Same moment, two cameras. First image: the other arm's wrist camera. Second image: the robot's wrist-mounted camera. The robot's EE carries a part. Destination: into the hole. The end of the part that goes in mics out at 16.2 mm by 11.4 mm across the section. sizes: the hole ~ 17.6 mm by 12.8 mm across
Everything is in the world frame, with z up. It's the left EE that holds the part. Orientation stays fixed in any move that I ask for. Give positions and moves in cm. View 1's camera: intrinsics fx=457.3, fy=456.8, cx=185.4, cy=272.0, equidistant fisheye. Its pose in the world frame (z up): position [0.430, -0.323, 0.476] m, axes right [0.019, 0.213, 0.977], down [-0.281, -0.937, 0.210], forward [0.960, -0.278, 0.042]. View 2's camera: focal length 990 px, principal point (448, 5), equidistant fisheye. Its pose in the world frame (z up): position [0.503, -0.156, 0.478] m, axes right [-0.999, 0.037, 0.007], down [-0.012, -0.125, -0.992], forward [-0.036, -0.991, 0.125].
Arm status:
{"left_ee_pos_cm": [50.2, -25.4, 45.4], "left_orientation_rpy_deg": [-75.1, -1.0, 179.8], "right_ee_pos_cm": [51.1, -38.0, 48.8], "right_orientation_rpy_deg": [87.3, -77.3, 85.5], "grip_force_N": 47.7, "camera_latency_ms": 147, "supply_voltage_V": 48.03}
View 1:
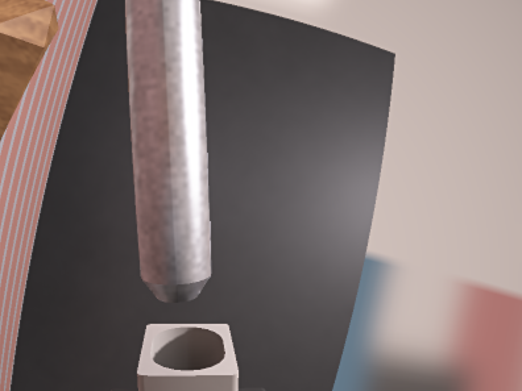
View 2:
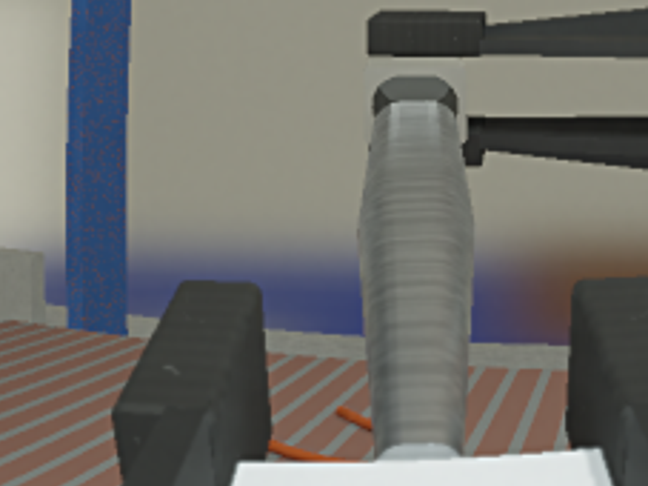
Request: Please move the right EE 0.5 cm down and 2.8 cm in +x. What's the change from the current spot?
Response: [2.8, 0.0, -0.5]
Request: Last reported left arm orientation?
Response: [-75.1, -1.0, 179.8]
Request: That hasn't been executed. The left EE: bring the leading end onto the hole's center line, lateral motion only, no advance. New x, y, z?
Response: [50.2, -25.4, 45.6]
